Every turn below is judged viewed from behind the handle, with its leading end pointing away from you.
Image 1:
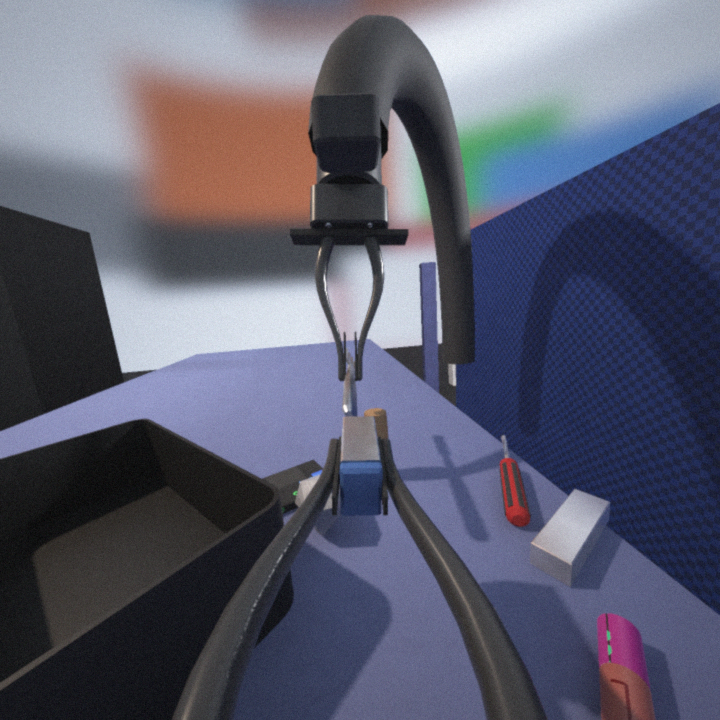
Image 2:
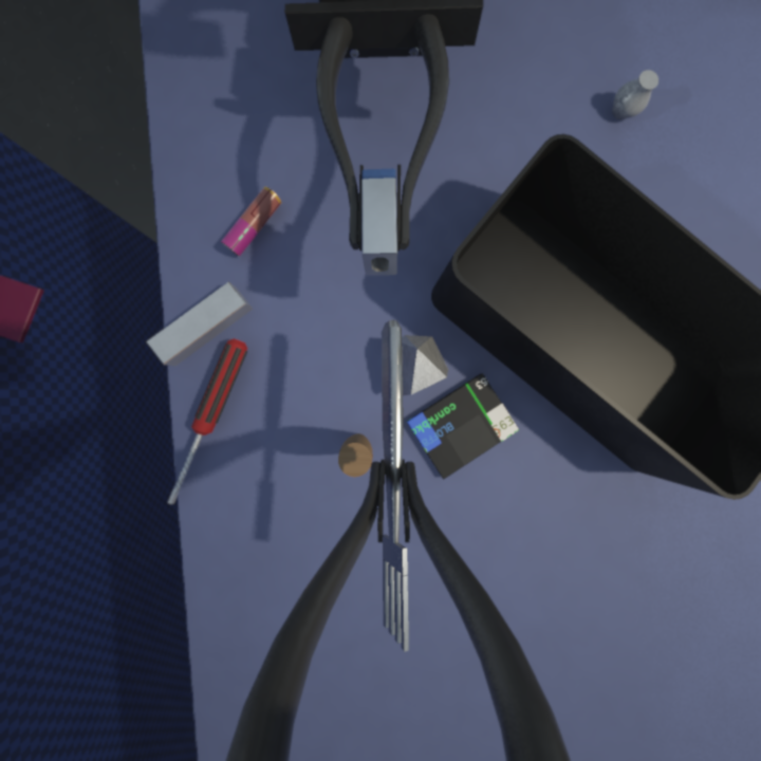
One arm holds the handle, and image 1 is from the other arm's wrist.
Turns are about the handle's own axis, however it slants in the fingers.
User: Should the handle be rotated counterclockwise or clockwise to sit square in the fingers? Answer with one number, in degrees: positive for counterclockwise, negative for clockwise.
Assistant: 28
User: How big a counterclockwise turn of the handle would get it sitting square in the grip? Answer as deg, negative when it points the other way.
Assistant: 28
